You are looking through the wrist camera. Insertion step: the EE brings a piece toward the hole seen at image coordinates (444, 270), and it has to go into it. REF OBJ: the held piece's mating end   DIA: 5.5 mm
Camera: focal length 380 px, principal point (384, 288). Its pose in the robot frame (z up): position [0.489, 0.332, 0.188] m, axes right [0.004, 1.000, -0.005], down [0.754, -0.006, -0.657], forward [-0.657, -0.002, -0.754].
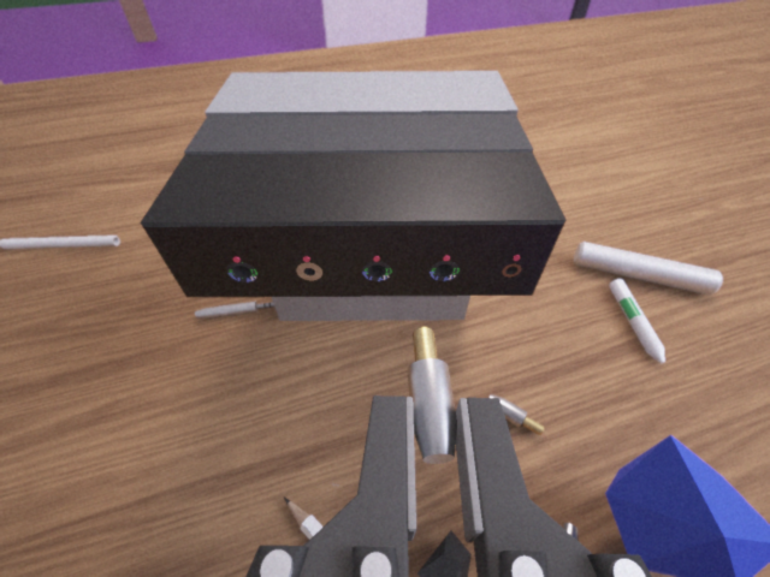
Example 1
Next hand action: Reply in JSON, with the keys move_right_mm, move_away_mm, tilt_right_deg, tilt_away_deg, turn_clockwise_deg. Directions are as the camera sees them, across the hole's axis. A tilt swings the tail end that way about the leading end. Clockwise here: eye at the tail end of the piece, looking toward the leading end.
{"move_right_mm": 8.0, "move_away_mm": 9.2, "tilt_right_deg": -2, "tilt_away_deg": 0, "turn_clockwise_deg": 0}

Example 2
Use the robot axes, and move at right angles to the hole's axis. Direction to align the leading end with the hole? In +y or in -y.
+y

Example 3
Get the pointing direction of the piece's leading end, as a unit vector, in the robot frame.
[-1.00, -0.03, 0.00]

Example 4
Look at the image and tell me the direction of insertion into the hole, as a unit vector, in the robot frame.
[-1.00, 0.00, 0.00]

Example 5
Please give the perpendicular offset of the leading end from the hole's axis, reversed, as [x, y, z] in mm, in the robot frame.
[0.0, 9.4, -7.7]
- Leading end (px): (422, 331)
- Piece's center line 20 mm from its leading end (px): (432, 405)
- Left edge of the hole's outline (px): (434, 272)
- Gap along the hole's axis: 28.7 mm
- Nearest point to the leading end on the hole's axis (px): (455, 347)
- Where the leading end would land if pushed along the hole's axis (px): (416, 253)
